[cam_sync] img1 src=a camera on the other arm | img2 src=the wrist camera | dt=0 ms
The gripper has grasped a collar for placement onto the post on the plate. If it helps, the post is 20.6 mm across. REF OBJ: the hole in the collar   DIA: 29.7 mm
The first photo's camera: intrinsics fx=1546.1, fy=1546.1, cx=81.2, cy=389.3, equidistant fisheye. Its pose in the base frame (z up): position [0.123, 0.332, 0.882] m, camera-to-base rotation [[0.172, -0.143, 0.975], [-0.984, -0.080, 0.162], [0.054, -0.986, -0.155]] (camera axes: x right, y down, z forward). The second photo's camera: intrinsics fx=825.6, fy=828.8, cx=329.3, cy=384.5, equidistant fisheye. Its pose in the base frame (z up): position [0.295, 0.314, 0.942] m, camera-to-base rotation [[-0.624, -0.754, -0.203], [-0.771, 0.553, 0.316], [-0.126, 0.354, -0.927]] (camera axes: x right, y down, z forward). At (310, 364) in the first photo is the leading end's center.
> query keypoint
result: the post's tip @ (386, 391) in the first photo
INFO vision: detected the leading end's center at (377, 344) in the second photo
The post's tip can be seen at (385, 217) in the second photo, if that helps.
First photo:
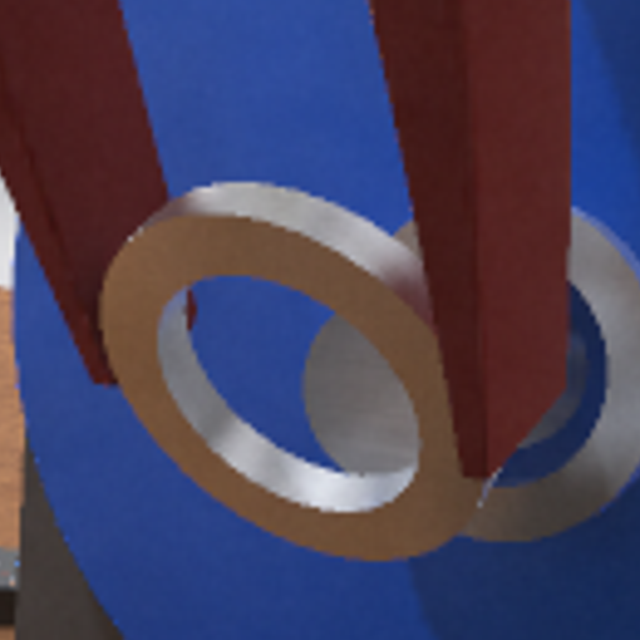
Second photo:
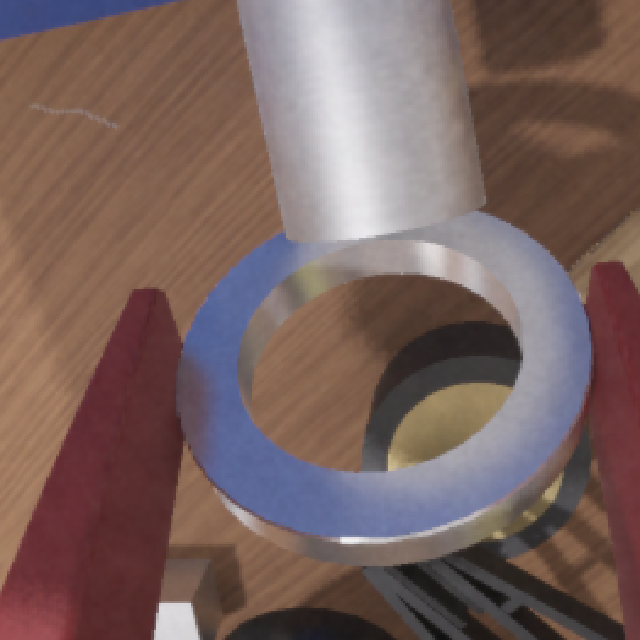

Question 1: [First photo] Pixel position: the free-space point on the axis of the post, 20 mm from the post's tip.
(293, 410)

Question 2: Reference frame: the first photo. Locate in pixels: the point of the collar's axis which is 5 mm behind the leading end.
(286, 395)

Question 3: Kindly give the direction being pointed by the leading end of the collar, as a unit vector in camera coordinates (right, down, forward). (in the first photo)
[0.56, -0.62, 0.55]

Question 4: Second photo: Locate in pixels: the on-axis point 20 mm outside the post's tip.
(418, 399)

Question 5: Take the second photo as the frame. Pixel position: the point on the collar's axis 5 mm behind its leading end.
(384, 373)

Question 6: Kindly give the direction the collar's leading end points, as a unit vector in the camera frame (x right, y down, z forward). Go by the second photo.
[-0.20, -0.57, -0.79]

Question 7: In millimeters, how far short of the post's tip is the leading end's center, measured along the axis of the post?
12.1 mm

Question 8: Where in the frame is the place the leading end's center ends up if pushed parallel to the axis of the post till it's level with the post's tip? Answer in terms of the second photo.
(355, 227)

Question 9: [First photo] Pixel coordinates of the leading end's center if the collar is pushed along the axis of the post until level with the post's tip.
(365, 356)

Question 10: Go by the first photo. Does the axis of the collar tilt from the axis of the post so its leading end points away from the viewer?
no

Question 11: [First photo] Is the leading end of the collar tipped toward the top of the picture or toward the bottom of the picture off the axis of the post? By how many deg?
up, 32°

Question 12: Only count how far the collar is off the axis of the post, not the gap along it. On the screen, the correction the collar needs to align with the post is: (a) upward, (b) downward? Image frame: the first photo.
(b) downward
